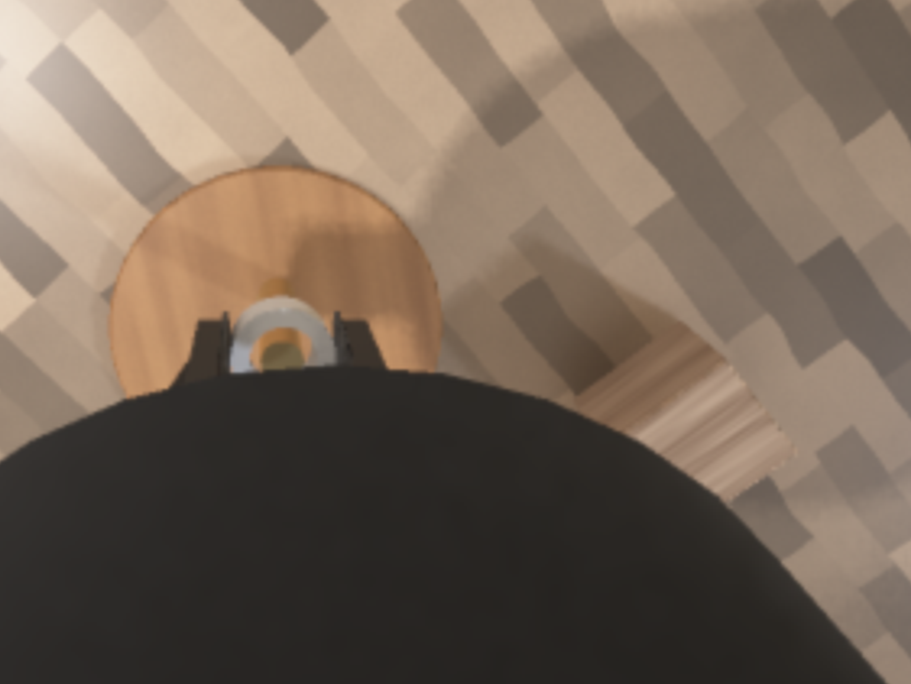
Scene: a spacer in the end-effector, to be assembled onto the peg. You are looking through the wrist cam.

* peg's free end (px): (282, 362)
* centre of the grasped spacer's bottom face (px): (279, 345)
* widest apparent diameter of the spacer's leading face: 101 px
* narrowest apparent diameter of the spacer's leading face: 96 px
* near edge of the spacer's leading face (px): (275, 296)
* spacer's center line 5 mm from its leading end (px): (281, 354)
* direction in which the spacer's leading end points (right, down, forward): [-0.06, -0.28, 0.96]
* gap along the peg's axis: 3.5 mm
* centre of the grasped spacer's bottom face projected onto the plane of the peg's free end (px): (278, 339)
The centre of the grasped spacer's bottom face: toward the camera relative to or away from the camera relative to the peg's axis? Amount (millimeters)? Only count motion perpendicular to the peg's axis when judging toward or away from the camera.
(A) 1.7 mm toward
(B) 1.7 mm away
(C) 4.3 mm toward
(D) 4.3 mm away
C
